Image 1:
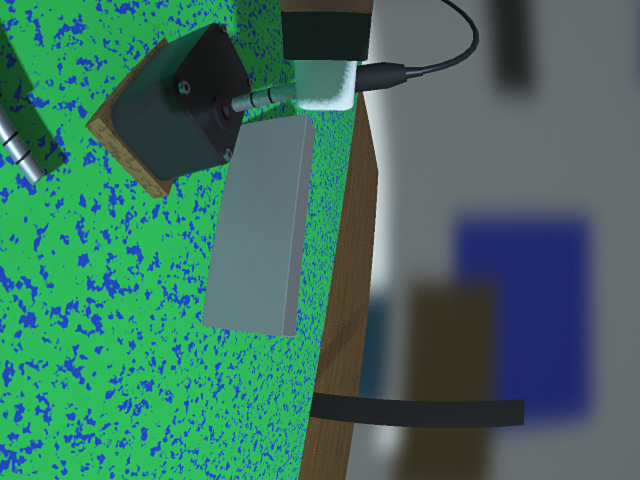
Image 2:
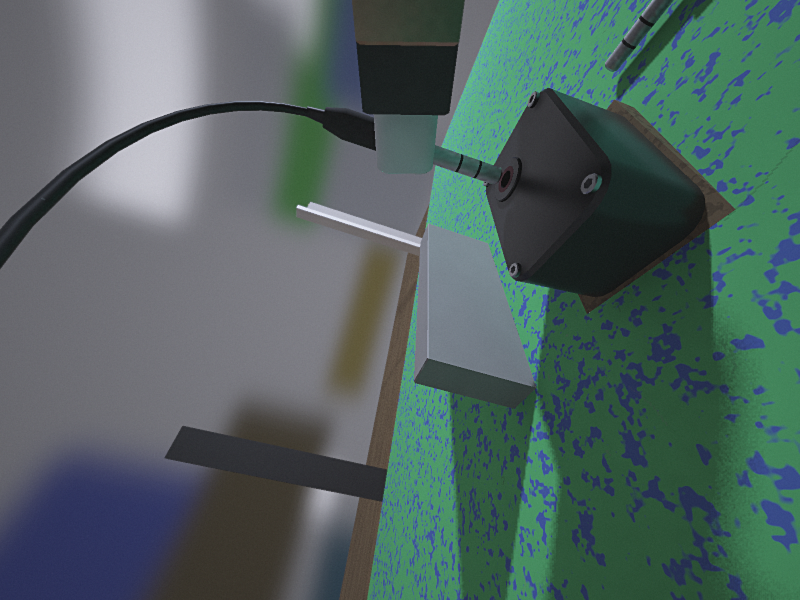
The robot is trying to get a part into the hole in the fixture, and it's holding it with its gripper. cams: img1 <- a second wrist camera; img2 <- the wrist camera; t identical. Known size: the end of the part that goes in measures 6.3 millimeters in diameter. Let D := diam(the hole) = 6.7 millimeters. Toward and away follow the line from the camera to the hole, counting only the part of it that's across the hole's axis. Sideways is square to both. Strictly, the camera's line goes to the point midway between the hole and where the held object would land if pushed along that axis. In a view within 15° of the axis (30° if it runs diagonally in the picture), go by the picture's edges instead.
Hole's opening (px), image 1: x=225, y=112
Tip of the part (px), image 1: x=233, y=105
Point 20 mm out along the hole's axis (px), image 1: x=271, y=98
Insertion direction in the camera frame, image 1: [-0.96, 0.13, 0.23]
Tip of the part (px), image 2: x=499, y=177
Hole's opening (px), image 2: x=505, y=179
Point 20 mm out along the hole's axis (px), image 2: x=459, y=165
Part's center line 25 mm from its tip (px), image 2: x=438, y=156
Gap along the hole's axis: 3.8 mm
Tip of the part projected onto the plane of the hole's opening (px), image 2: x=507, y=179
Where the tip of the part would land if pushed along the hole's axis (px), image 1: x=225, y=107
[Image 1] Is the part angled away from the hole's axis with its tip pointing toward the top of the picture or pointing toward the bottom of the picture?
Up
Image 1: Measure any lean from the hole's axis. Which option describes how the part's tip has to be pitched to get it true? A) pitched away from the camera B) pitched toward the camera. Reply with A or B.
B
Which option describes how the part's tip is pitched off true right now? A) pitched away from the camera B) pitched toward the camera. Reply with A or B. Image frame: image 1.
A
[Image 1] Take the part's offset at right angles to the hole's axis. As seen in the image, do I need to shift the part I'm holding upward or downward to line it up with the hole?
downward
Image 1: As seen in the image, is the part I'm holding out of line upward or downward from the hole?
upward
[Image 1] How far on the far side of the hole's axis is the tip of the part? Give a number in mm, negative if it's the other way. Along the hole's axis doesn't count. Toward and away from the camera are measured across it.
1.0
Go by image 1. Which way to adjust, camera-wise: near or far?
Near.
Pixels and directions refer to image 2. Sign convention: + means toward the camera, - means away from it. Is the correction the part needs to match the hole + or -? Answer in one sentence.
The correction is -.
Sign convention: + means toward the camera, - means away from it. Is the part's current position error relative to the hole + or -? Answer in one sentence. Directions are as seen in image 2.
The error is +.
